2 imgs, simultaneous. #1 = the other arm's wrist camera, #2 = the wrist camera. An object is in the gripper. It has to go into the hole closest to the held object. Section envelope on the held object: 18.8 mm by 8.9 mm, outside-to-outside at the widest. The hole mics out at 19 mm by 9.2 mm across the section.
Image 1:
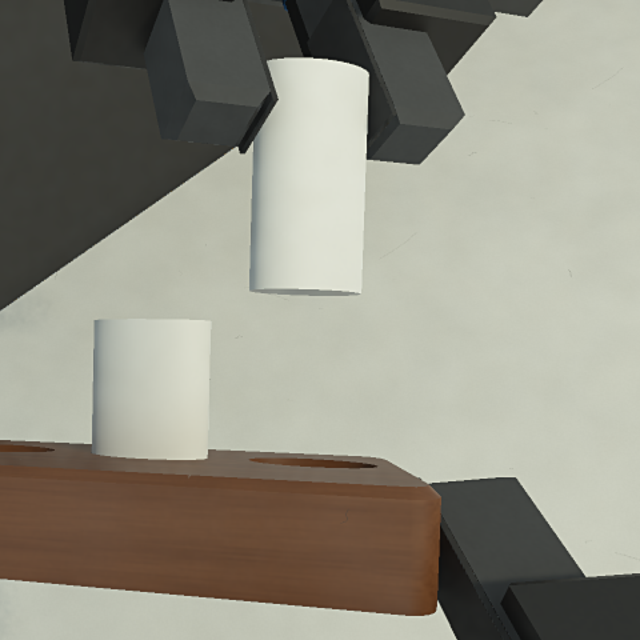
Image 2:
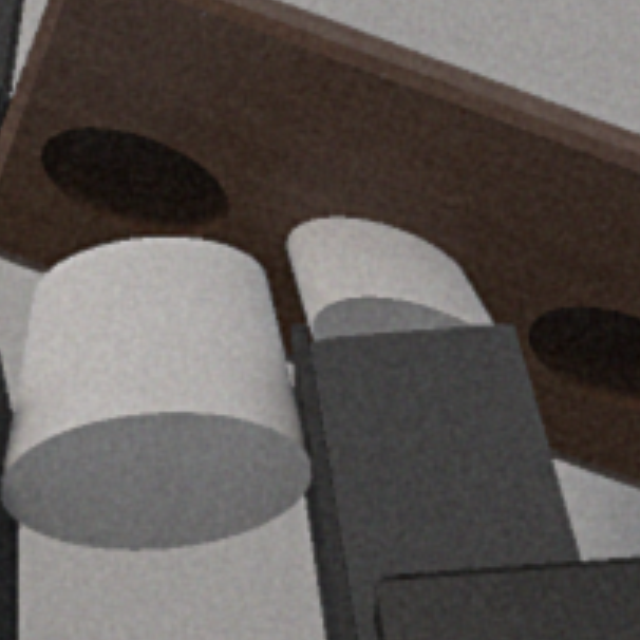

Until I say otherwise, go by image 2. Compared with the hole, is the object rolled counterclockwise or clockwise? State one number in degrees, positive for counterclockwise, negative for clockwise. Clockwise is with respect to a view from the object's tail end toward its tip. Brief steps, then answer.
Across its tip, its midline runs from x=36, y=300 to x=264, y=281
Matched to the hole, that would run from x=42, y=252 to x=256, y=329
So it's rolled about 26° counterclockwise
Answer: 26
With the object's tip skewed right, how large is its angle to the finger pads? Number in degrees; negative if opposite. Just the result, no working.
0
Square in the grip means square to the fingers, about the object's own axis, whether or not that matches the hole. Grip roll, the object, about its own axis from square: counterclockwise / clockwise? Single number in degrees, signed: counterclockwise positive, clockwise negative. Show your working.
Across its tip, its midline runs from x=36, y=300 to x=264, y=281
Square in the fingers, that would run from x=36, y=300 to x=264, y=281
So it's rolled about 0°
Answer: 0
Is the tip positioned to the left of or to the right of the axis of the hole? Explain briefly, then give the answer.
Tip at x=149, y=291, hole at x=135, y=182
Gap along the axis ≈ 26.3 mm
Pushed straight in, it lands at x=147, y=197
Its miss has a component of 11.6 px right
Scale that way ≈ 10.44 px/mm
Offset = 11.6 / 10.44 = 1.1 mm
Answer: Right
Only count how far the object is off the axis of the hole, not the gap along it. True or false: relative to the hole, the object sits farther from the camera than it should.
True
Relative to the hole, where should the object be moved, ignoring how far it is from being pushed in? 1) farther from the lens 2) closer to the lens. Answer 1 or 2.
2
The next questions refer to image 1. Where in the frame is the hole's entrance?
x=311, y=462
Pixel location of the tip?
x=305, y=292
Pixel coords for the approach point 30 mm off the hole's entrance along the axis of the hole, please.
x=318, y=267
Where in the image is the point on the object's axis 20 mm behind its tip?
x=309, y=162
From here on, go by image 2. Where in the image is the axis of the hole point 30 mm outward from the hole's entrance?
x=135, y=288
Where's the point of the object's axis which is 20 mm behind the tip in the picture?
x=152, y=390
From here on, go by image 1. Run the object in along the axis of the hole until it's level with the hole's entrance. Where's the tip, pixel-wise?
x=300, y=461
